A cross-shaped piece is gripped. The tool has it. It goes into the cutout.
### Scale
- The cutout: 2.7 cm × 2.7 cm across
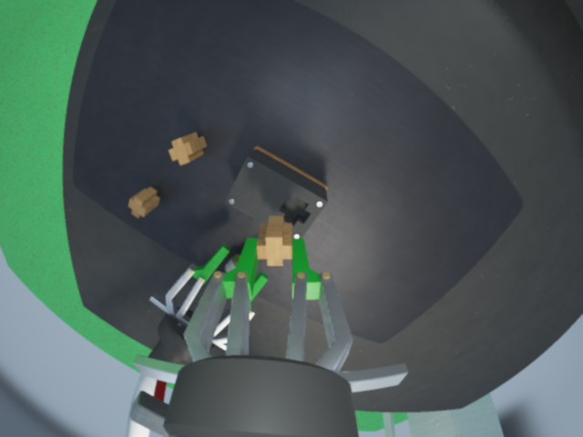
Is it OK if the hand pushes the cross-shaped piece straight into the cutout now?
No. Tilt the cross-shaped piece's back end 5° left, pivoting on its leading end. Turn it 30° clockwise, as seen from its back end. Move the cross-shaped piece 13 mm right and 7 mm closer to the camera. Then push it straight in.
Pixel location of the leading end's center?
[276, 229]
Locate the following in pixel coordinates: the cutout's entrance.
[295, 212]
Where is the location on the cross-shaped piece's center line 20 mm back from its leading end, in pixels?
[275, 242]
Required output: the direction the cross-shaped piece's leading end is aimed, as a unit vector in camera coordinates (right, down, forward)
[0.00, -0.47, 0.88]
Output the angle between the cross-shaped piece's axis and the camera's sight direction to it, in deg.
31
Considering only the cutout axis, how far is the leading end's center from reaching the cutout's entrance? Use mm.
24 mm
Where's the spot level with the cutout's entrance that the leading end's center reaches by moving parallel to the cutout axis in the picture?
[280, 216]
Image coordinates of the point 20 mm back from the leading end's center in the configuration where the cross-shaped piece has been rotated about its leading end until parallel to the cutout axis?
[273, 242]
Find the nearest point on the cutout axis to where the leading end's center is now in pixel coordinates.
[293, 224]
